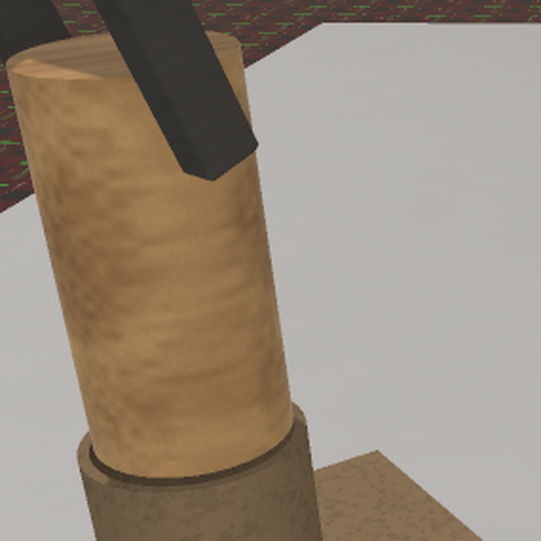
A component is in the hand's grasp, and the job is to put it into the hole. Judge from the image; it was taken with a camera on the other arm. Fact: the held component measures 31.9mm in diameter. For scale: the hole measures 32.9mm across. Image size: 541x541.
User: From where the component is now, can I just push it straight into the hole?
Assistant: Yes. It's lined up and straight, so guide it straight in.

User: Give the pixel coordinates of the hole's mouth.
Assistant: (193, 435)

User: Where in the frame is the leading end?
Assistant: (194, 428)

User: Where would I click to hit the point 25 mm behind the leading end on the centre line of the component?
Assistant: (168, 285)

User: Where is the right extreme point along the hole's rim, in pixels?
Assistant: (294, 418)

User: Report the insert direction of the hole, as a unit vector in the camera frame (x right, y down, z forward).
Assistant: [0.03, 0.88, 0.48]

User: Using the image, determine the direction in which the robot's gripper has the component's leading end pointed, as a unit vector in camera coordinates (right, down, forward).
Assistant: [0.03, 0.88, 0.48]

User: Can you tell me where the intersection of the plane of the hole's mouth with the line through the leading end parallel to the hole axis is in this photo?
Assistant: (196, 435)

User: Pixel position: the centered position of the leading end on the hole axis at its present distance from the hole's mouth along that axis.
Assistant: (192, 428)
